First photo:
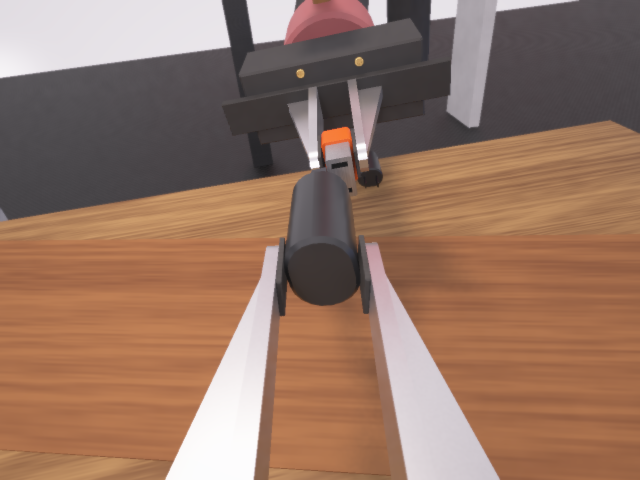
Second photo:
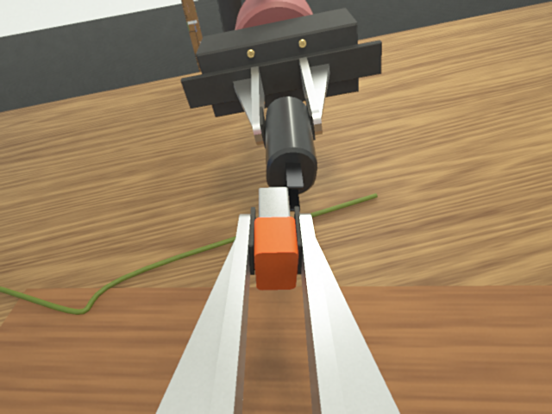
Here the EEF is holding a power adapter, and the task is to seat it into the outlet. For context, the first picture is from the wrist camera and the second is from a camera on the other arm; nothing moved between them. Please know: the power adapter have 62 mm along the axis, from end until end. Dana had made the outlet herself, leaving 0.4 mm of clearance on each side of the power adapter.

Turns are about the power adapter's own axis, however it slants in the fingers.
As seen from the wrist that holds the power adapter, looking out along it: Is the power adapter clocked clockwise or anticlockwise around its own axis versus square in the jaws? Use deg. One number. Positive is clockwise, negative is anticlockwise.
-12.1

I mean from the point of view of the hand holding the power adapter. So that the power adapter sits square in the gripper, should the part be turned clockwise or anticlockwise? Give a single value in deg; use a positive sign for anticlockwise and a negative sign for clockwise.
-12.1
